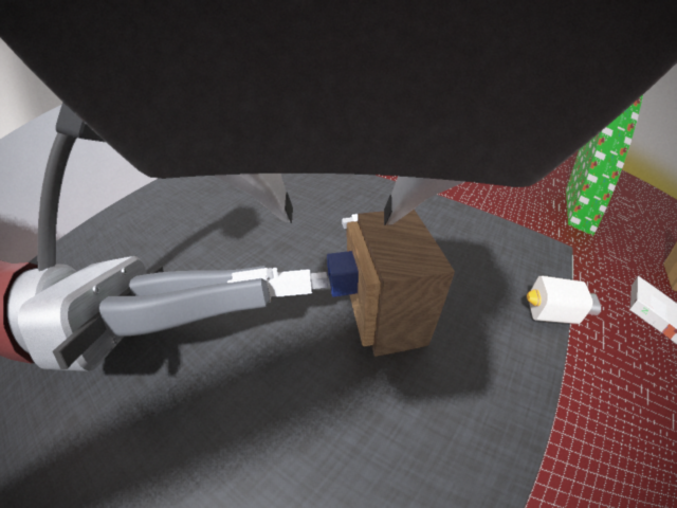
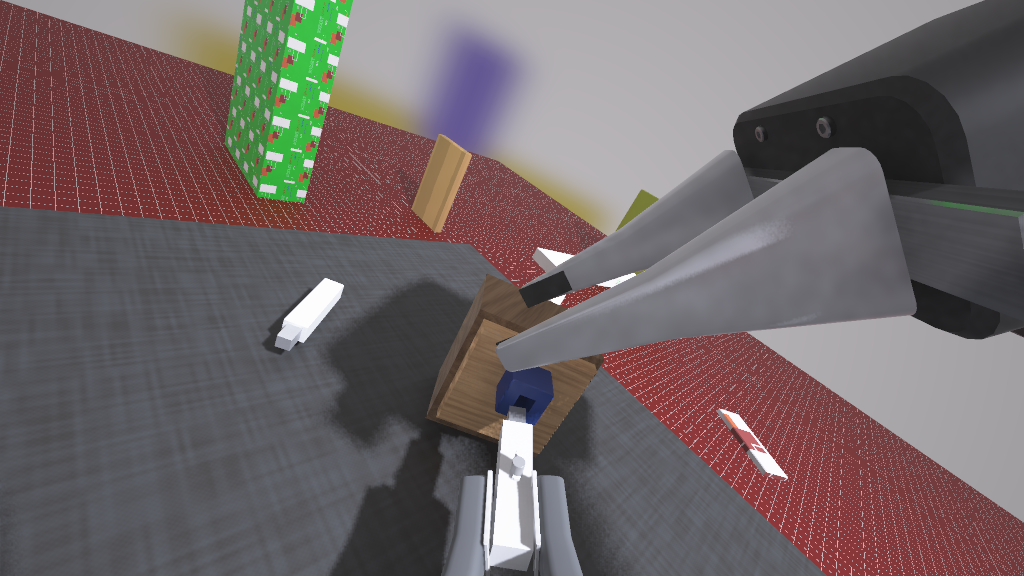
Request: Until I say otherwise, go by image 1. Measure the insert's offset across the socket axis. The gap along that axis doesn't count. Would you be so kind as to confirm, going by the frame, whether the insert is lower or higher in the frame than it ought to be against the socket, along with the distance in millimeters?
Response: Lower, 2.0 mm
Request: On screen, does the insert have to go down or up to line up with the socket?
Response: Up
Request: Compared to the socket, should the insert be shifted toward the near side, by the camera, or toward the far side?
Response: Toward the near side, 3.7 mm.
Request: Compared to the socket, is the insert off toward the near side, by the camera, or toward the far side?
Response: Toward the far side, 3.7 mm.
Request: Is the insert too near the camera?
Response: No
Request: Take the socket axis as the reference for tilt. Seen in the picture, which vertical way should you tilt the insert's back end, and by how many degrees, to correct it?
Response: Down, 2°
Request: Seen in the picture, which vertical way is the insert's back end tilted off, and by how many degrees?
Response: Up, 2°
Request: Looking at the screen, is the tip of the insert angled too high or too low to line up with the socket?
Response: Too low
